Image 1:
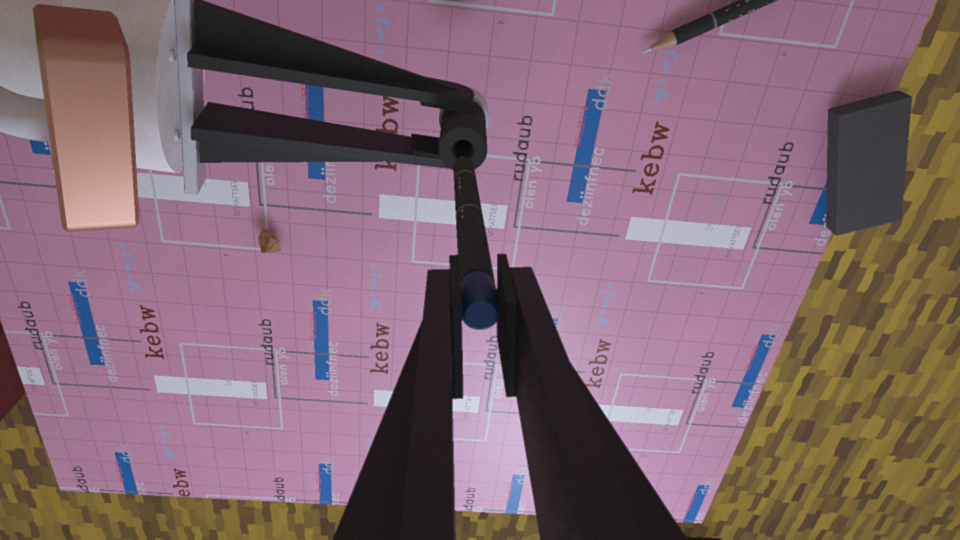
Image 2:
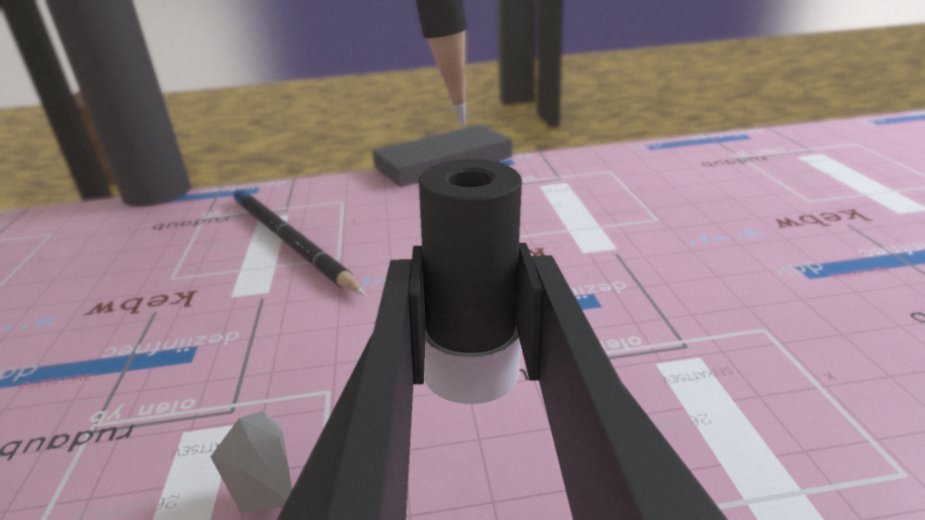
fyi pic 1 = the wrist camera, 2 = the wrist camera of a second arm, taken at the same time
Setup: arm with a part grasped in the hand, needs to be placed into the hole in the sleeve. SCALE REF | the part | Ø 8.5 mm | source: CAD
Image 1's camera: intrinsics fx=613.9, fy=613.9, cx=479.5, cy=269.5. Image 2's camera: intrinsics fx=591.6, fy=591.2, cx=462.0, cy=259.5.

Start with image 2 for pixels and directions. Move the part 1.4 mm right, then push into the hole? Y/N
No. Swing the part's back end 10 degrees right, pivoting on its leading end. Then make that move, and push it straight in.
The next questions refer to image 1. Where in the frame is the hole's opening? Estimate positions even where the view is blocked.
[462, 150]
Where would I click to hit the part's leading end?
[462, 157]
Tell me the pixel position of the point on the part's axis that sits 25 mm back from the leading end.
[464, 172]
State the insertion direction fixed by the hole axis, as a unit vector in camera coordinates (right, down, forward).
[-0.01, -0.55, 0.83]
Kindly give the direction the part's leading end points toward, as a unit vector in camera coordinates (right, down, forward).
[-0.05, -0.40, 0.92]
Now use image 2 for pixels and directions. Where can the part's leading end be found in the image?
[463, 124]
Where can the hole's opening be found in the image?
[470, 176]
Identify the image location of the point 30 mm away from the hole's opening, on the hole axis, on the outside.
[469, 26]
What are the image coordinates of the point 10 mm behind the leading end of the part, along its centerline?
[453, 74]
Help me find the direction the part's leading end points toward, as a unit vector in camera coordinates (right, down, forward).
[0.18, 0.85, 0.50]
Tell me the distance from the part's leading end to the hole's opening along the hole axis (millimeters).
11.5
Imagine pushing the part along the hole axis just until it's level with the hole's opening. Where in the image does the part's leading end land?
[463, 177]
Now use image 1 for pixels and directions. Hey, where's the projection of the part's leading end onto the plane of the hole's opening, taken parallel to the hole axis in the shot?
[462, 147]
